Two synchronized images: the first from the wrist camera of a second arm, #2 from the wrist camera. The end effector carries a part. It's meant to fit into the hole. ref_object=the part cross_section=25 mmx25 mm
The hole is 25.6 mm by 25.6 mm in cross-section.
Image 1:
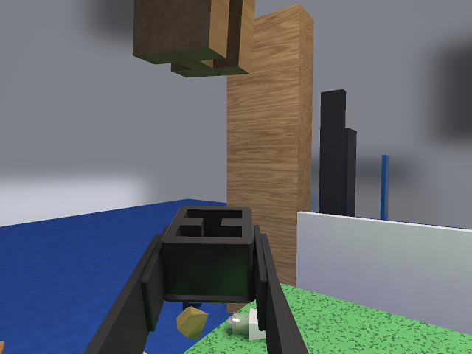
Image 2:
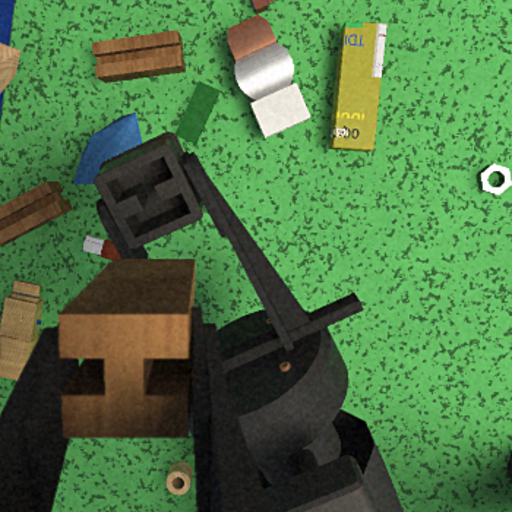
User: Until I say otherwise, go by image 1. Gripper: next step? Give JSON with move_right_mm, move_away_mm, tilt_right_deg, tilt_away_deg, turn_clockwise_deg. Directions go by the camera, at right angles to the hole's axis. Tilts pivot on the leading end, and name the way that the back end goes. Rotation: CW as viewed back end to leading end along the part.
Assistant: {"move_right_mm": 3.8, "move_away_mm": 17.3, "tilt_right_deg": -5, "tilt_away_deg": -10, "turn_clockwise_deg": -25}

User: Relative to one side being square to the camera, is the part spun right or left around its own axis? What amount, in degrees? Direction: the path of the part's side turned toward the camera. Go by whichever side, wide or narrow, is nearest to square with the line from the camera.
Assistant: 35° left
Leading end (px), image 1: (195, 65)
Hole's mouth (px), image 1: (211, 221)
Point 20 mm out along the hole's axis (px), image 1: (210, 176)
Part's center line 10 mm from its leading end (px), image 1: (197, 30)
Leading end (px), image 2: (154, 298)
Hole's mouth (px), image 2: (148, 198)
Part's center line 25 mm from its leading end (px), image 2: (145, 322)
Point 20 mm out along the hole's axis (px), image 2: (144, 211)
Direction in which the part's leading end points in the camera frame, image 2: [0.00, -0.10, 1.00]
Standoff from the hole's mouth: 60 mm
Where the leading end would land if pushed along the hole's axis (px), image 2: (165, 237)
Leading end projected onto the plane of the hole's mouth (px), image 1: (202, 243)

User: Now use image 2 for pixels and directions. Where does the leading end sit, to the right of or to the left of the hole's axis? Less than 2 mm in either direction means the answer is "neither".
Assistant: Right
